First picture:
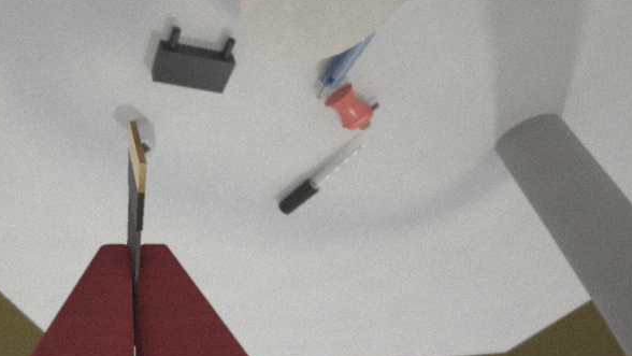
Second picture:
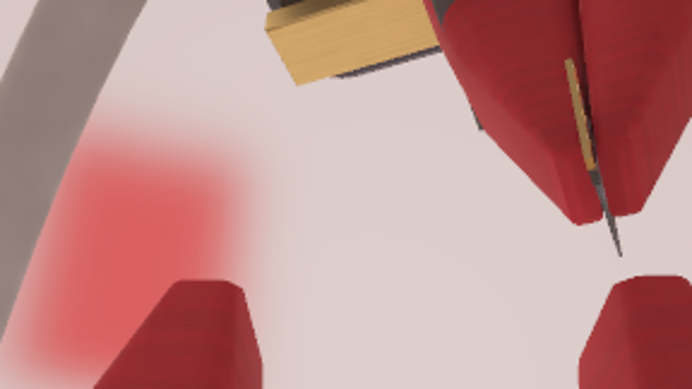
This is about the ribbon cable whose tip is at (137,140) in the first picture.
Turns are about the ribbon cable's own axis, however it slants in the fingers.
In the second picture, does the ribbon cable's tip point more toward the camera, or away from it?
toward
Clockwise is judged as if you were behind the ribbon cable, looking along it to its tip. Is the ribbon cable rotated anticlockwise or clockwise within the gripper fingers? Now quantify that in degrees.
clockwise, 3°
